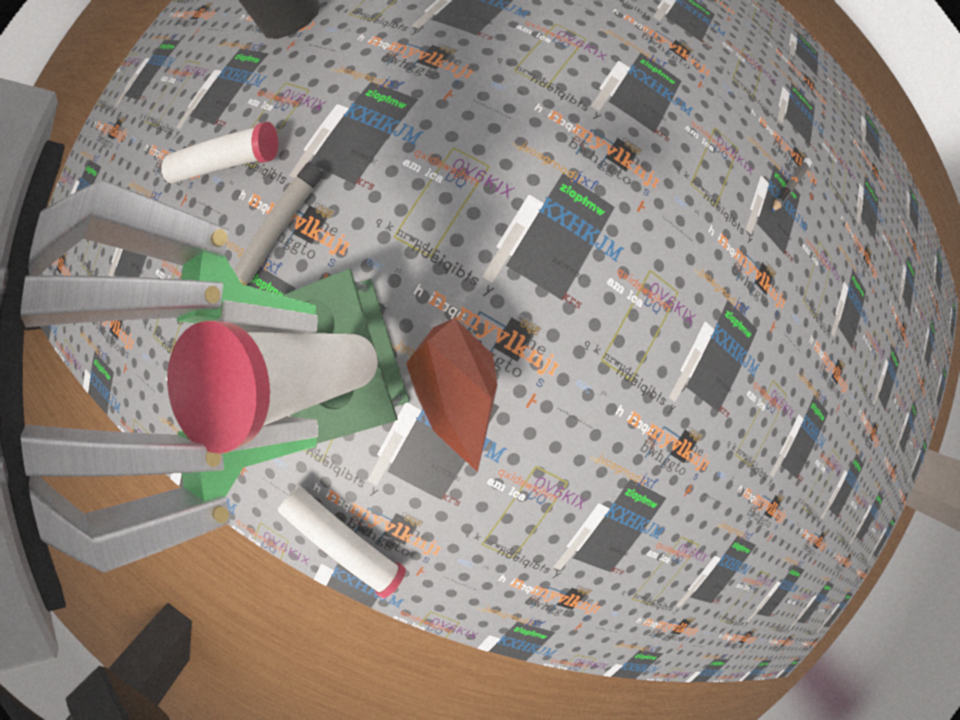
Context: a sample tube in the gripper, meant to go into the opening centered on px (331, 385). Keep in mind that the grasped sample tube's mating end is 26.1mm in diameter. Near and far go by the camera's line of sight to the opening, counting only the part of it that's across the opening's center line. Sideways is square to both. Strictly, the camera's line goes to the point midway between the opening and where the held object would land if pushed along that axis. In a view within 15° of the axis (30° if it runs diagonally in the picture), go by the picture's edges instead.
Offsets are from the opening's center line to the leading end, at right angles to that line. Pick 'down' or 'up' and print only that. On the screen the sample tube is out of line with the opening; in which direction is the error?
up

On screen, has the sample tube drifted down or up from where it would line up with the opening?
Up

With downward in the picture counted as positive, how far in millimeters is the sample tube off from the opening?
-7 mm

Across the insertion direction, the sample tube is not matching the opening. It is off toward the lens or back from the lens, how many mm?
Toward the lens, 22 mm.

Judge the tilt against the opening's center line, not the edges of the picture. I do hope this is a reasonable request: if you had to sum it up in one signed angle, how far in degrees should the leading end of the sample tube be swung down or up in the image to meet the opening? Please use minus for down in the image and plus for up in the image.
+4°

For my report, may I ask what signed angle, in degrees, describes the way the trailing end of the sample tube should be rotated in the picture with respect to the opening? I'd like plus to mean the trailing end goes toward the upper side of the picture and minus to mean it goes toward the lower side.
-4°

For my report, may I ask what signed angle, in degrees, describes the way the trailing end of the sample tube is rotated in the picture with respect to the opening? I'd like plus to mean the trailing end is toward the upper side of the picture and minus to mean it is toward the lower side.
+4°

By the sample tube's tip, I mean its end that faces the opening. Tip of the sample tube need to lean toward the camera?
No

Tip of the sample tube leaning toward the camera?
Yes
